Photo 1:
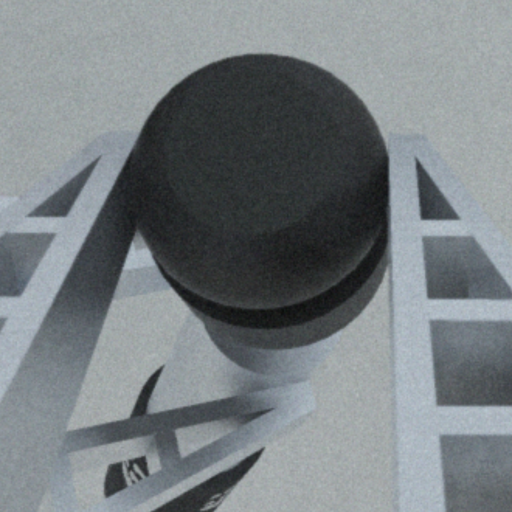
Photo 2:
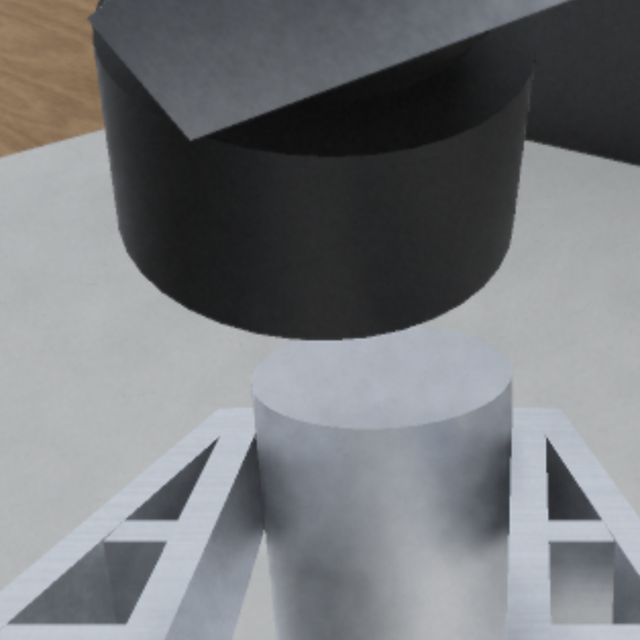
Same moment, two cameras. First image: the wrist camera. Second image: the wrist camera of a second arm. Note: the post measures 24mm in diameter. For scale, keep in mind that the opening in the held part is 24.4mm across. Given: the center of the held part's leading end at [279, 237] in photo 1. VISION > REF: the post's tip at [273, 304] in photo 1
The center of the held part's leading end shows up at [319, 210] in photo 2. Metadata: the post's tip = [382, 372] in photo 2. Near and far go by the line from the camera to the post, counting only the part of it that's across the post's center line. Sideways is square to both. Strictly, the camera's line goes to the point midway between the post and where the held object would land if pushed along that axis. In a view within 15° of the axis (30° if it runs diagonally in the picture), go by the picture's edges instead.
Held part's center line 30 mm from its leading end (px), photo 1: [260, 175]
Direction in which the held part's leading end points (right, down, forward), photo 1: [-0.02, 0.33, 0.94]
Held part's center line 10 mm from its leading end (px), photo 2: [319, 110]
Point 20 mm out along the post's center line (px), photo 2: [371, 159]
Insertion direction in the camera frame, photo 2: [0.00, 0.90, 0.44]
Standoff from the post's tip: 16.0 mm
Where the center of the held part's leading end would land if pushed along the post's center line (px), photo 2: [331, 380]
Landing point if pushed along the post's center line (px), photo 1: [256, 280]
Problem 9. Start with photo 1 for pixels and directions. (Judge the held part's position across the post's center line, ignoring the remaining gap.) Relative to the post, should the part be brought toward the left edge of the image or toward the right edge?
It should be brought toward the right edge.
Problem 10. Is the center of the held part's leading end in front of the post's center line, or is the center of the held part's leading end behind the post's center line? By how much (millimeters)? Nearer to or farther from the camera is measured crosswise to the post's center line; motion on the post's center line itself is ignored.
Behind, 2.1 mm
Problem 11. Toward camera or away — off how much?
2.1 mm away from the camera.
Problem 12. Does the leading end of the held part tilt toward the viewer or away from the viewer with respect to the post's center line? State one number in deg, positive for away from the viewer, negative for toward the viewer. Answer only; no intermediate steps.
19.0
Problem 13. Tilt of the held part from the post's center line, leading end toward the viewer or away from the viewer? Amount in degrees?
Away, 19.0°
